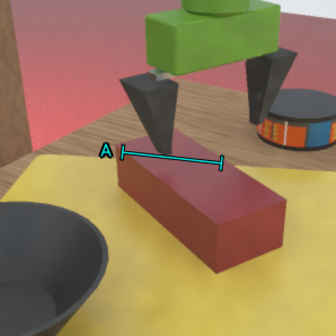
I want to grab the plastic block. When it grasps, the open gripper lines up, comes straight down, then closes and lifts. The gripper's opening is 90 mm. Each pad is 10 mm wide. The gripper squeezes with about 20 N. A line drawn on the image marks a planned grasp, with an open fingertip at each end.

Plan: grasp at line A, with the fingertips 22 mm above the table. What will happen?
It slips out as the fingers close.
